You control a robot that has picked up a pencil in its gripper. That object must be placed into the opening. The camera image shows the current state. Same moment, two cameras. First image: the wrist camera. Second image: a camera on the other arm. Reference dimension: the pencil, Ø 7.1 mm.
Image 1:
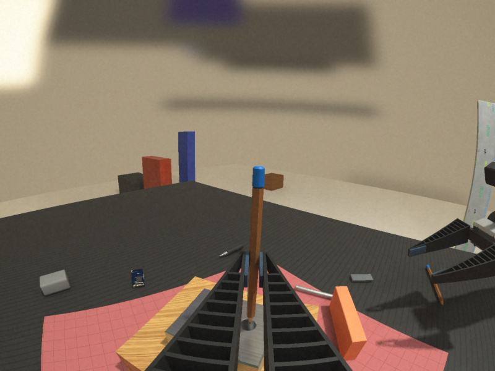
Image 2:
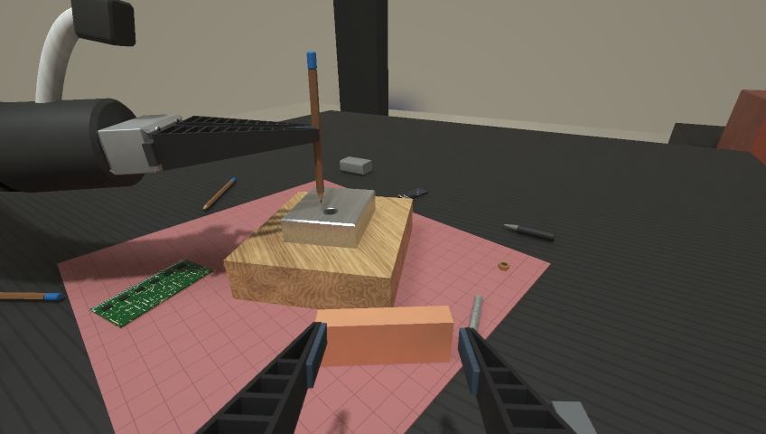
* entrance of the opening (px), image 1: [248, 324]
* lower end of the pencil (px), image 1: [249, 323]
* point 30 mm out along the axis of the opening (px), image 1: [249, 301]
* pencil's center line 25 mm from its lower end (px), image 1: [251, 302]
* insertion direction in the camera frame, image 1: [-0.03, 0.97, 0.23]
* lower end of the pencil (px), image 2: [321, 202]
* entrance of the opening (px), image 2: [330, 211]
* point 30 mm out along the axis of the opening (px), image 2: [327, 181]
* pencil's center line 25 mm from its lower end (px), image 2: [319, 177]
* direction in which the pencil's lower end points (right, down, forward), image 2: [-0.02, 0.89, 0.45]
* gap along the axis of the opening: 10.3 mm
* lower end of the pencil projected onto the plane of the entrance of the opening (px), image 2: [322, 212]
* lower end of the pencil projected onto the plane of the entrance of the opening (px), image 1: [249, 330]
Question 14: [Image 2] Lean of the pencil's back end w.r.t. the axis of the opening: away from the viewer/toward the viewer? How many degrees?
1 deg toward
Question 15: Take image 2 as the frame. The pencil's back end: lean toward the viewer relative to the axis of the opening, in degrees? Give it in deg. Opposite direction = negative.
1
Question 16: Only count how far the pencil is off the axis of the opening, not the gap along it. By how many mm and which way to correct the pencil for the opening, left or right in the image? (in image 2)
7.7 mm right
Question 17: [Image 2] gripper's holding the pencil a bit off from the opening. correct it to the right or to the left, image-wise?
to the right
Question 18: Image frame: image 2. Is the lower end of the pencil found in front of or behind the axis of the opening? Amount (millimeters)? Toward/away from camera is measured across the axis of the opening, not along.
1.1 mm in front
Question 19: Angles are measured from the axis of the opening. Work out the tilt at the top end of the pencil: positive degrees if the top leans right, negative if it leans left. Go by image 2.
+2°
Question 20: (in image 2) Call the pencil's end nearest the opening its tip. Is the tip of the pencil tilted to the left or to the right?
The tip is tilted to the left.
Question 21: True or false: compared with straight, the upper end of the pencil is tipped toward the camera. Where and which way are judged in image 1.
False
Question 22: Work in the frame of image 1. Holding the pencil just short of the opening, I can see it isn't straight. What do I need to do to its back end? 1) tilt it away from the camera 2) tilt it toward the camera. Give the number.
2
